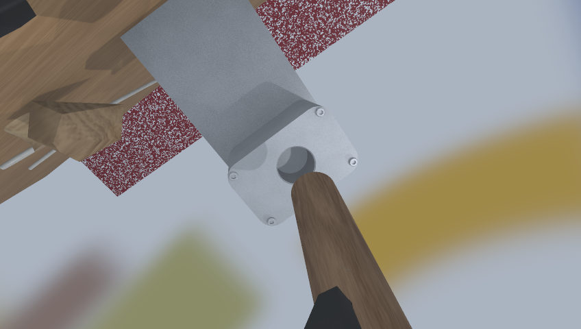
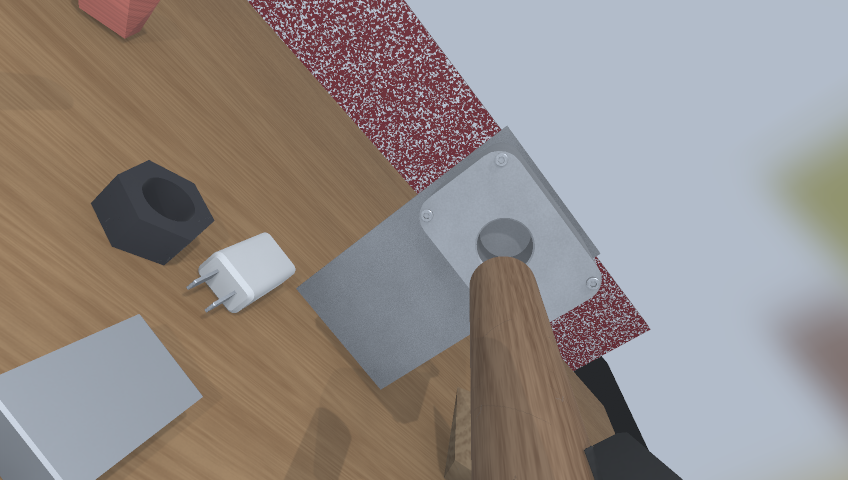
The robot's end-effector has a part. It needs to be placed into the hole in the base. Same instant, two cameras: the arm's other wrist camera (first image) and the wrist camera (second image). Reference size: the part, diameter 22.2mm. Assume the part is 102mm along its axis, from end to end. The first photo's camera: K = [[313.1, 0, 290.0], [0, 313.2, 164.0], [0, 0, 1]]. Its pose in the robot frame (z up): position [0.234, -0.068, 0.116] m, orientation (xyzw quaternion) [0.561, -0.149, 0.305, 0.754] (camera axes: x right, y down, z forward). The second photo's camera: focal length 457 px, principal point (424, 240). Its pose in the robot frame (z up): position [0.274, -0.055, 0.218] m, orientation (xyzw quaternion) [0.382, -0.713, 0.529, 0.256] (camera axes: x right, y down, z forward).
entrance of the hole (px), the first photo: (296, 165)
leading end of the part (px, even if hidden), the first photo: (312, 190)
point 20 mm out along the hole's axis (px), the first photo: (302, 175)
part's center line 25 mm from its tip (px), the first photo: (322, 217)
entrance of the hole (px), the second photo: (504, 246)
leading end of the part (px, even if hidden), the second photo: (502, 284)
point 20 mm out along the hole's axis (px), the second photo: (503, 261)
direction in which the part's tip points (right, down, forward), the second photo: [0.09, -0.34, 0.94]
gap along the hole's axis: 44.4 mm
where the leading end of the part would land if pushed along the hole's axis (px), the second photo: (503, 246)
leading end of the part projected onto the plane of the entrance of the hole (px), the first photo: (296, 165)
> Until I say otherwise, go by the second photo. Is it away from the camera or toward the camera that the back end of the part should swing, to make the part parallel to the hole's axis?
toward
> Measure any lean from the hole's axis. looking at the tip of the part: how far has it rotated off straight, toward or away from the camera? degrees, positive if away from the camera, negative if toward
-4°
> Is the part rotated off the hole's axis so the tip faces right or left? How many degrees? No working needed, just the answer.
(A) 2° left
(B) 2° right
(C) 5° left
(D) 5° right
C
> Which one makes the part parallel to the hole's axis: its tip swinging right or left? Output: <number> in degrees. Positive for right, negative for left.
5
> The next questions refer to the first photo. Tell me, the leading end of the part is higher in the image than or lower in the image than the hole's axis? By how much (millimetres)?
0.3 mm higher
